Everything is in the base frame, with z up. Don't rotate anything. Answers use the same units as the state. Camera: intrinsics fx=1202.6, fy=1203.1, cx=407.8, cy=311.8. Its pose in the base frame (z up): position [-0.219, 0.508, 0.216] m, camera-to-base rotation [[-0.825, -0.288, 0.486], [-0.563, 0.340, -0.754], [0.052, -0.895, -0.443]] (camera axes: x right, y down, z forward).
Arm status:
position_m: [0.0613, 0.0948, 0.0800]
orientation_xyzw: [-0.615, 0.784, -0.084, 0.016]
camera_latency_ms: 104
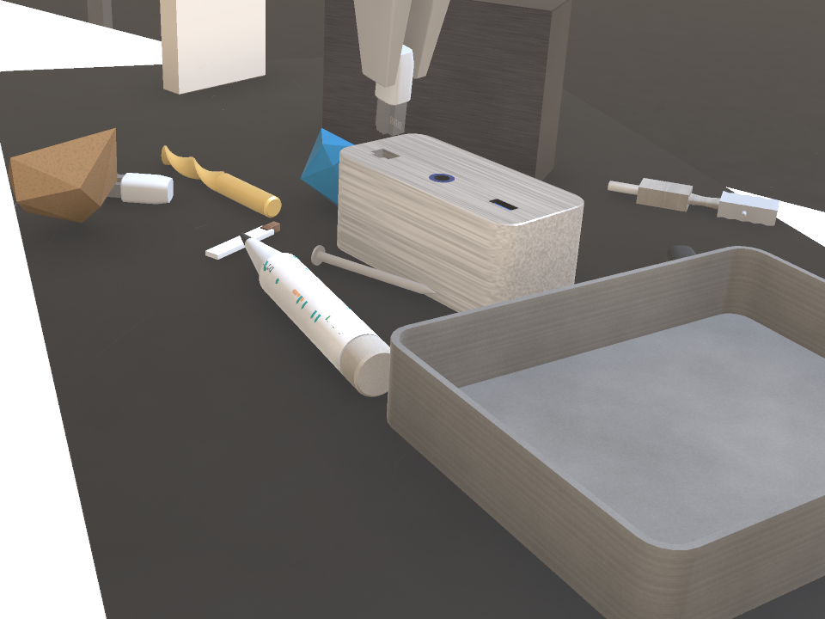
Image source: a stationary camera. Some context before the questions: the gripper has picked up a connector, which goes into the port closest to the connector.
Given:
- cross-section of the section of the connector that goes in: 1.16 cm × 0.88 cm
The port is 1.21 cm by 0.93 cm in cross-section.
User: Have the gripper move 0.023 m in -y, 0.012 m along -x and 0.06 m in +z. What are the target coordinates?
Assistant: [0.0493, 0.0718, 0.1400]
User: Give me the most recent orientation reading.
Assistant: [-0.615, 0.784, -0.084, 0.016]
